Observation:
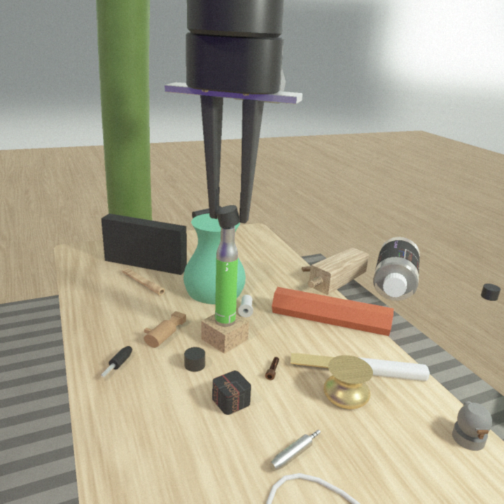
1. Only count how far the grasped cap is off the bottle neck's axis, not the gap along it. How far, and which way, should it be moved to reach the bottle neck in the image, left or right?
1.8 mm left
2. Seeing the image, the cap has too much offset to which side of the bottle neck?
The right
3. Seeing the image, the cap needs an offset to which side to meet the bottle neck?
The left
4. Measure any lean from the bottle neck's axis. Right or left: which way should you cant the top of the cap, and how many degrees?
Right, 16.0 degrees
